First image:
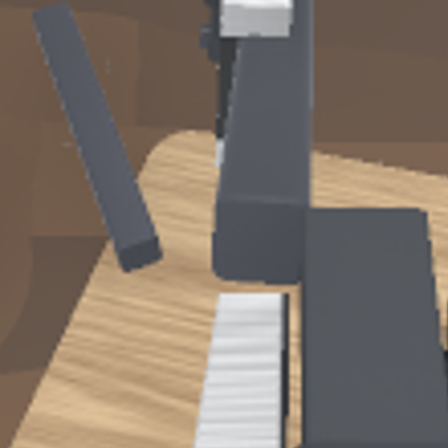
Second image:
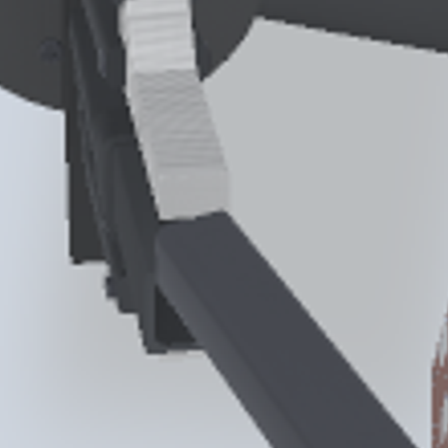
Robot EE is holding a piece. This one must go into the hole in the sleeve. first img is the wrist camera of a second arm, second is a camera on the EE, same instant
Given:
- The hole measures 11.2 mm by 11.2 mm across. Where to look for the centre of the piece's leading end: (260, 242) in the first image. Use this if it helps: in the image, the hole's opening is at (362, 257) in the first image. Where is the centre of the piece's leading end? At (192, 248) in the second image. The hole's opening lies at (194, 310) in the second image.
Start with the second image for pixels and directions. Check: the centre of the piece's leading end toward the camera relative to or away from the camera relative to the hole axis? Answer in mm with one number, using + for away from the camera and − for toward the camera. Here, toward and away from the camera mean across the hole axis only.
-11.2

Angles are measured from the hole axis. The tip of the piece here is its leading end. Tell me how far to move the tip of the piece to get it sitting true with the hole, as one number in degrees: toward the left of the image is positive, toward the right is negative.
-13°

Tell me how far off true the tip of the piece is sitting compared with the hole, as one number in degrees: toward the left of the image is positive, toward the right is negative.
13°

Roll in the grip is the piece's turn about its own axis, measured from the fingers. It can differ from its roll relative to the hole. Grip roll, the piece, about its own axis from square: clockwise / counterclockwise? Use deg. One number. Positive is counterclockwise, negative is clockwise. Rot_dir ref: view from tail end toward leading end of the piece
-1

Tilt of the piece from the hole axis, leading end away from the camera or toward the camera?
toward

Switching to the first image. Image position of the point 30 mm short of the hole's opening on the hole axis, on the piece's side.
(353, 104)

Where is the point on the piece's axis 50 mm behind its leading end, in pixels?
(272, 87)

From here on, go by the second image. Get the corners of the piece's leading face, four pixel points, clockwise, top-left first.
(156, 228), (225, 209), (227, 268), (160, 287)

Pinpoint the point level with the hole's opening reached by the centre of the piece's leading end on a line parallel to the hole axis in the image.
(190, 241)

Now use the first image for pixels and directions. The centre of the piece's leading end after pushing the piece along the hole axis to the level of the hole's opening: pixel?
(260, 252)

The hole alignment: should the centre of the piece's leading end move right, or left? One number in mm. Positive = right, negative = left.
11.4
